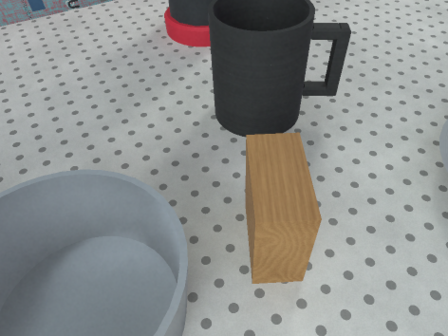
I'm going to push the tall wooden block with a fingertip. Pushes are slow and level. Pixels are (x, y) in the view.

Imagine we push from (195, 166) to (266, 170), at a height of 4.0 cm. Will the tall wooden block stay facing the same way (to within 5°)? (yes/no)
no
